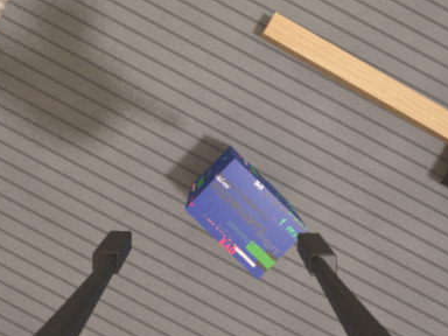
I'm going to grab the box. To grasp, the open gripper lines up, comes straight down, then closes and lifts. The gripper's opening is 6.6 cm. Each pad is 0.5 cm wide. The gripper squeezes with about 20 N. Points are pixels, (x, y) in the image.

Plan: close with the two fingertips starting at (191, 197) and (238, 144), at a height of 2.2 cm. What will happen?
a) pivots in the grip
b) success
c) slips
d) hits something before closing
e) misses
b
